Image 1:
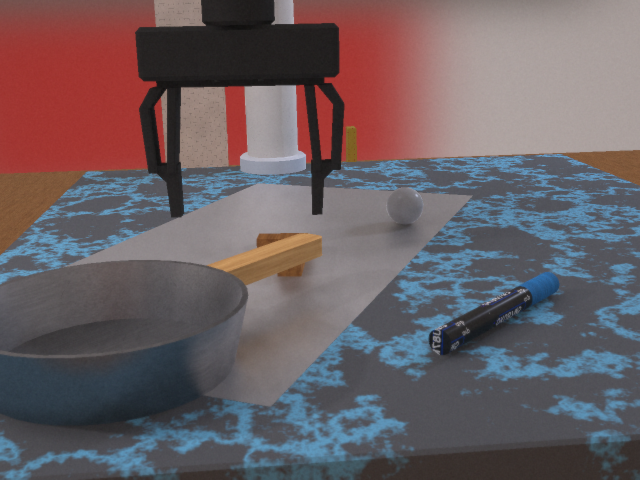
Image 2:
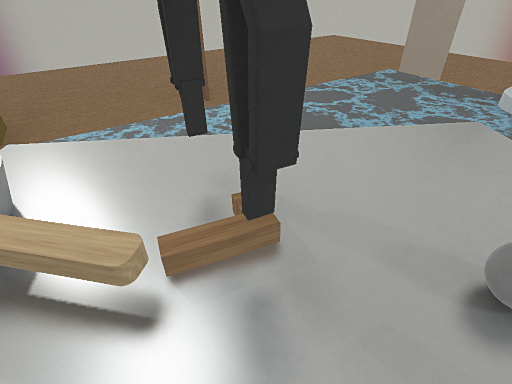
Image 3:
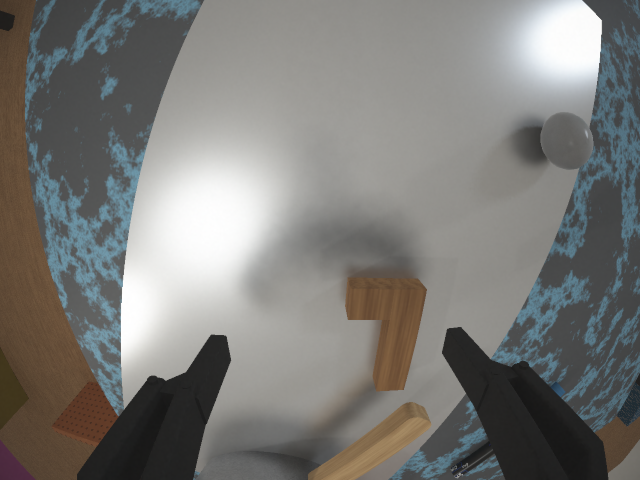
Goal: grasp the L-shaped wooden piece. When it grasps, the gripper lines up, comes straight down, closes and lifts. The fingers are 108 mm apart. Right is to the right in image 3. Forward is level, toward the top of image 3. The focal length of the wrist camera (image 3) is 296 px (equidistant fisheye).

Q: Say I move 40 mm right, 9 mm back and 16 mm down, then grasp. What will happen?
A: The fingers miss it, and close on air.
